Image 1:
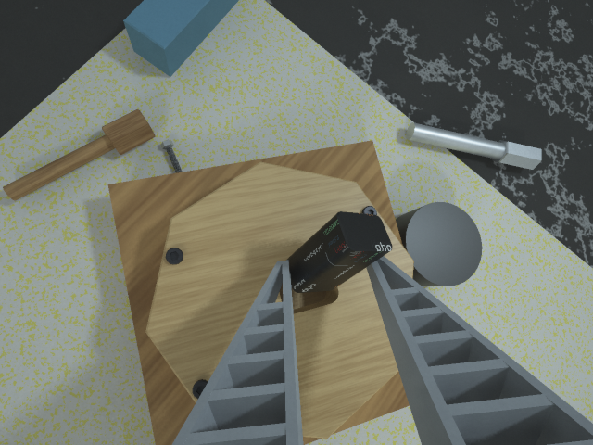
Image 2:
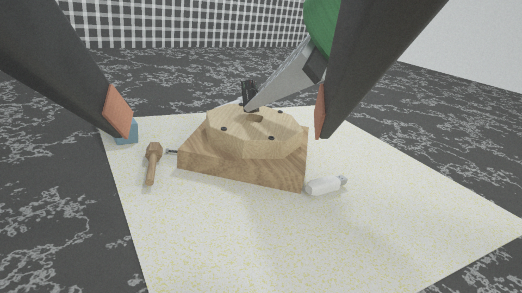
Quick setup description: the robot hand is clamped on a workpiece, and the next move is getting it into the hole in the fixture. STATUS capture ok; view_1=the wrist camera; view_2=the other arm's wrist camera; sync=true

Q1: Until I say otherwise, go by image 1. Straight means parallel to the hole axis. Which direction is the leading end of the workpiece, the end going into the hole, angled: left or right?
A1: left

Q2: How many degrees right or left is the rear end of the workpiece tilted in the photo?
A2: 20° right.

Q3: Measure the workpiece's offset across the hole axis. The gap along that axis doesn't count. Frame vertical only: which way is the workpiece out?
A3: Toward the top

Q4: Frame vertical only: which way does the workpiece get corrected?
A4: Toward the bottom

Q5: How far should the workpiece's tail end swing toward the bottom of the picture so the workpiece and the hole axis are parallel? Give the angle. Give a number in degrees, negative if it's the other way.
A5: 22

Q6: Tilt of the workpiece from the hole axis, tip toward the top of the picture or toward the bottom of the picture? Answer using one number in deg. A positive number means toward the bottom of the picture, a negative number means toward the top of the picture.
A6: 22

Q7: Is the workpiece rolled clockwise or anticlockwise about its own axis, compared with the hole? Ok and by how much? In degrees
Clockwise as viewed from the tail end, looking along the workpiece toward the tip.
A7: Clockwise, 7 degrees

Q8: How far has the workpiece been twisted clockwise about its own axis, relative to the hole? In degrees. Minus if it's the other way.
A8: 7

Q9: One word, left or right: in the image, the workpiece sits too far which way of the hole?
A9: left

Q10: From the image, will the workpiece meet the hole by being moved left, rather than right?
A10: No
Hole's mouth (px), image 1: (308, 286)
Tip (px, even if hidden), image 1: (309, 275)
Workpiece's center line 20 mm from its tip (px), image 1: (343, 248)
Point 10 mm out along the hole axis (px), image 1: (315, 286)
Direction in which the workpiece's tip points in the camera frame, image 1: [-0.51, 0.51, 0.69]
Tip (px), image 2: (251, 111)
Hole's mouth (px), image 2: (254, 117)
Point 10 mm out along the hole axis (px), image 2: (256, 108)
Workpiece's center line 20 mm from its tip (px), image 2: (250, 92)
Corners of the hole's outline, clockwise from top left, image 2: (249, 113), (264, 115), (260, 123), (245, 120)
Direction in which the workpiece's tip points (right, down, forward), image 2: [0.09, 1.00, -0.02]
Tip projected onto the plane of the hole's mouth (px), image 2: (251, 117)
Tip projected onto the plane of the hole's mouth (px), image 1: (305, 275)
